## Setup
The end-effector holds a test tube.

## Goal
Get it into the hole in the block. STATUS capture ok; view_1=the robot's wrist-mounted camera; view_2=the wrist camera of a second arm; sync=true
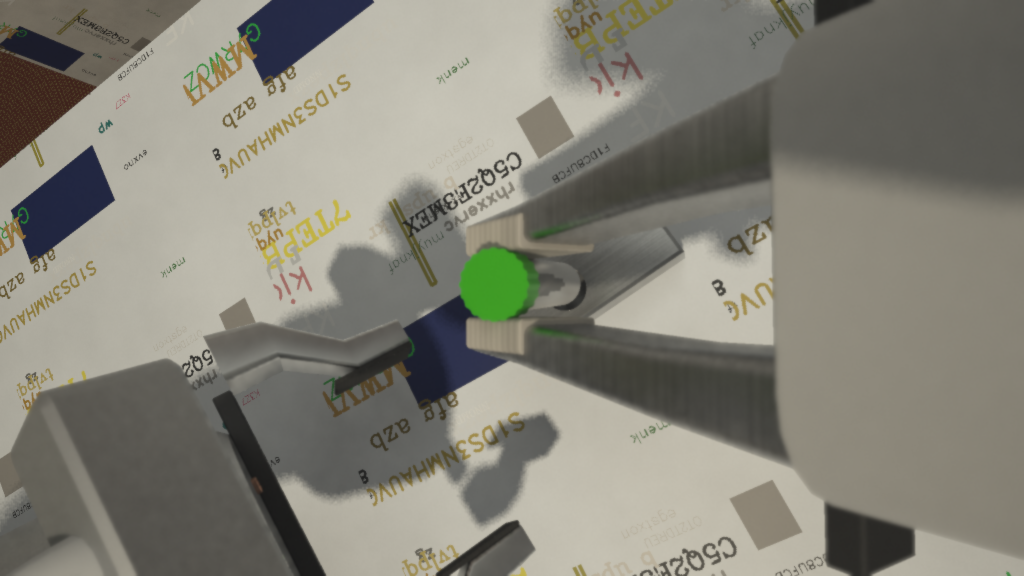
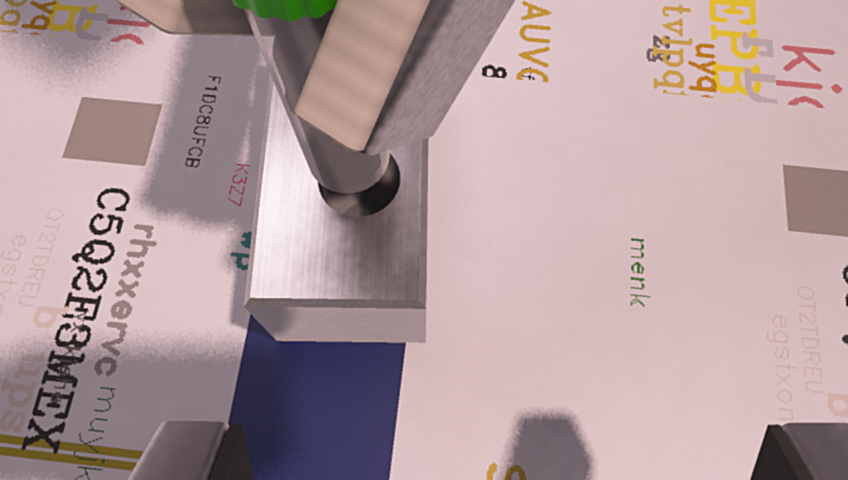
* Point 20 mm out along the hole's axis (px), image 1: (552, 287)
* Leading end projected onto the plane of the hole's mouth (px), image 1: (564, 284)

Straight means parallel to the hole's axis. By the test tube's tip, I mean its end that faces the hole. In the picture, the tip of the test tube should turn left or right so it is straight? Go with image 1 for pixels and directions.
left

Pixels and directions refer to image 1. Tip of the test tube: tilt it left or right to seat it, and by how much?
Left by 3°
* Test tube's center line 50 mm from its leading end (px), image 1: (515, 284)

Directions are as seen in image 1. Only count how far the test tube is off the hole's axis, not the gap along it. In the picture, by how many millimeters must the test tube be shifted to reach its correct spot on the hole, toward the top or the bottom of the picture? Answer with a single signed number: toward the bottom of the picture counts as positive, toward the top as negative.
+1.5 mm

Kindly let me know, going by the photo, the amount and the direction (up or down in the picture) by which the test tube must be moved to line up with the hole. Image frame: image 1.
Down, 1.5 mm
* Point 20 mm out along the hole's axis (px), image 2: (348, 128)
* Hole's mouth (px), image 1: (564, 288)
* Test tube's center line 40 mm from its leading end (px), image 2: (317, 36)
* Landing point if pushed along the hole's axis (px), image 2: (352, 174)
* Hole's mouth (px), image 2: (359, 178)
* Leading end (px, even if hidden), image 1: (560, 283)
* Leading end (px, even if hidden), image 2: (348, 156)
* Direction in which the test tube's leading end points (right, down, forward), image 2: [0.00, 0.29, 0.96]

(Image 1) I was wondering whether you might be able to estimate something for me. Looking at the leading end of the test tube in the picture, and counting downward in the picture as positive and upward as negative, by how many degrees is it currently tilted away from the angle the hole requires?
-2°

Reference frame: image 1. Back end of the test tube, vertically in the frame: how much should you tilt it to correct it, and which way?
2°, up
